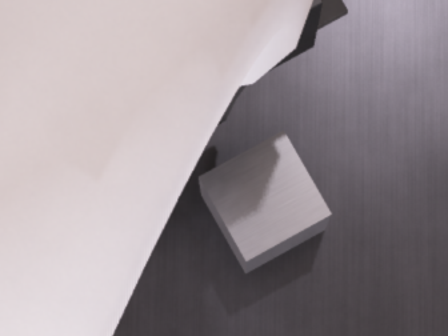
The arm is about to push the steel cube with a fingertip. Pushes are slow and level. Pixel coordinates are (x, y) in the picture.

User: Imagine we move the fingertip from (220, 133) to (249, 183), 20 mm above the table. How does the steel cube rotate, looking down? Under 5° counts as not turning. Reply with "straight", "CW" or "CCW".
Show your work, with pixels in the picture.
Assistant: In the picture, it goes mostly down.
The center of mass is at (264, 204).
The push's line passes through the center of mass.
Pushing down, through the center of mass, slides it with almost no turn.
Answer: straight
